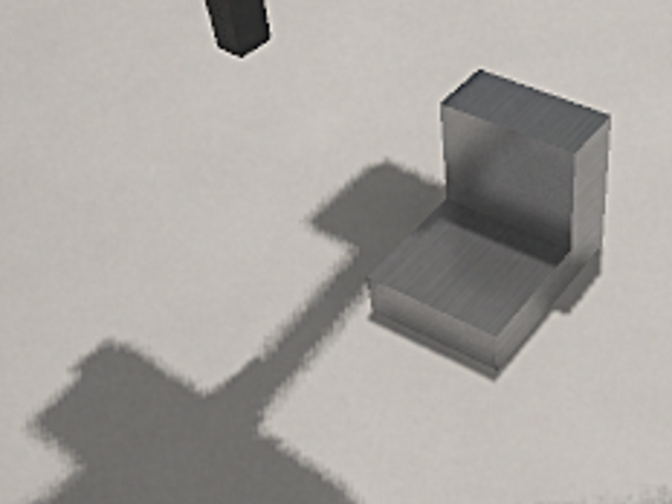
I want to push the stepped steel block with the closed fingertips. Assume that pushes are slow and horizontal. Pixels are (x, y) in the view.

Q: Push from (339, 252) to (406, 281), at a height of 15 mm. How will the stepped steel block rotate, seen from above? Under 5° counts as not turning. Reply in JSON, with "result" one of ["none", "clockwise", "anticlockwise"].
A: {"result": "anticlockwise"}
